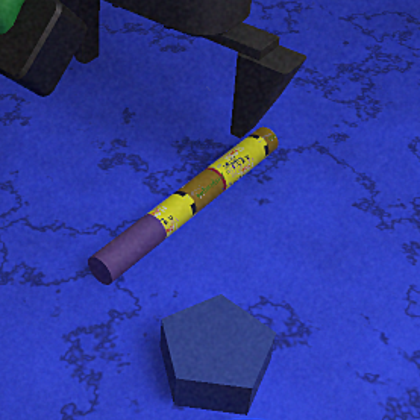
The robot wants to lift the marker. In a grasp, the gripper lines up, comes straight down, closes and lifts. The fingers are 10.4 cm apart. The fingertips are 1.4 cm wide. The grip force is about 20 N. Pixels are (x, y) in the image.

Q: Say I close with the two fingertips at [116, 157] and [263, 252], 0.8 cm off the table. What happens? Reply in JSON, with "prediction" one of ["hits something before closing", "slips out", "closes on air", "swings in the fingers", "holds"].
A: {"prediction": "holds"}
